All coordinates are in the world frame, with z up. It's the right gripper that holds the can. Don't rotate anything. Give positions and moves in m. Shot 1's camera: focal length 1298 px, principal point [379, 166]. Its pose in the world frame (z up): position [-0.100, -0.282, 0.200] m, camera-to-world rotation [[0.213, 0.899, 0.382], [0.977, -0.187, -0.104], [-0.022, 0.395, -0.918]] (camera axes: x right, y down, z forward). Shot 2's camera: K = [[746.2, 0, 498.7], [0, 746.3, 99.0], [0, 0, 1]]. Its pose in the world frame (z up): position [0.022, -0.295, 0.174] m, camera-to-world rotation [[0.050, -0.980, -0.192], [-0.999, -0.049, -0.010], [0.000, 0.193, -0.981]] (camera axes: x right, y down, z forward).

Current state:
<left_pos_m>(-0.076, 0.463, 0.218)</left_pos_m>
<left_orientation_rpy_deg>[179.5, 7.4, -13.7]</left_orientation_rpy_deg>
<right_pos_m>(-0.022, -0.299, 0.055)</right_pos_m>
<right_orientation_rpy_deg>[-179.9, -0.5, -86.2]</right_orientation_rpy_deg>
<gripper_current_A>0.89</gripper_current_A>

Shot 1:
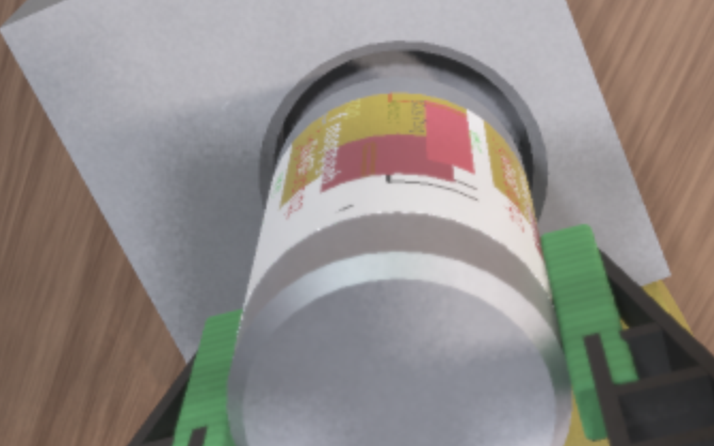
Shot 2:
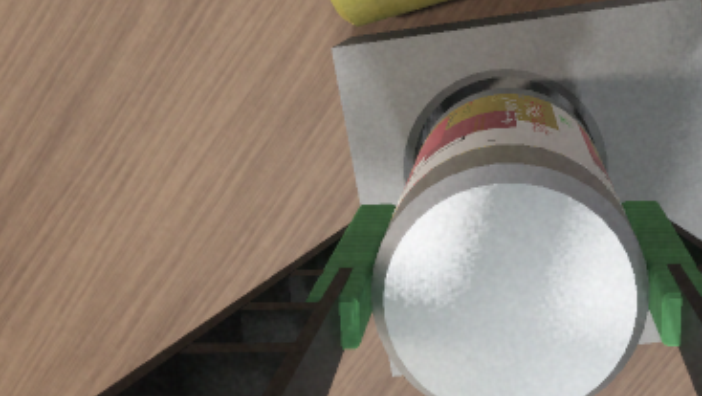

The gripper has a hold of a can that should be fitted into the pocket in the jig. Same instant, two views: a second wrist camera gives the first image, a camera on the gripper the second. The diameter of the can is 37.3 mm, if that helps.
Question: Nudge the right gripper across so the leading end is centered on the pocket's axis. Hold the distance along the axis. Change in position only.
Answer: (0.000, 0.001, 0.000)

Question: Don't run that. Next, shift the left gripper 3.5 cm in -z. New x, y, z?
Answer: (-0.076, 0.463, 0.183)
